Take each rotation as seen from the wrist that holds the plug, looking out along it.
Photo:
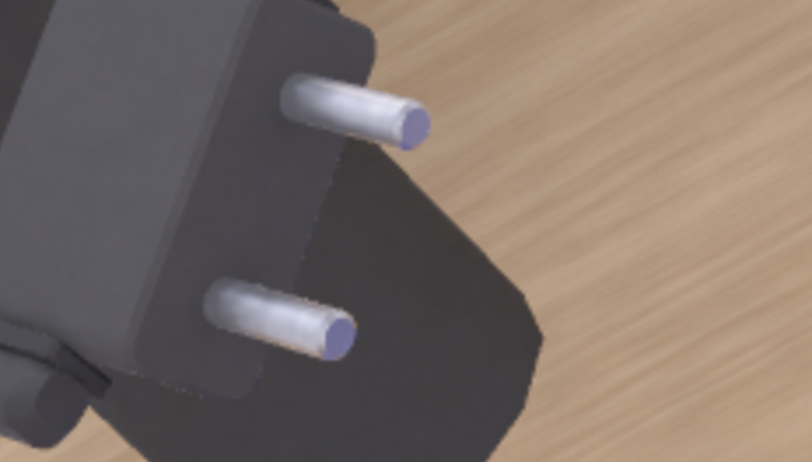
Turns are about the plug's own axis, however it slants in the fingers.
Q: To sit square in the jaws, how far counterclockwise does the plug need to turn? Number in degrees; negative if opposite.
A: 15
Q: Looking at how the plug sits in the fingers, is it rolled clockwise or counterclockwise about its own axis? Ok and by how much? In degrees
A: 15° clockwise
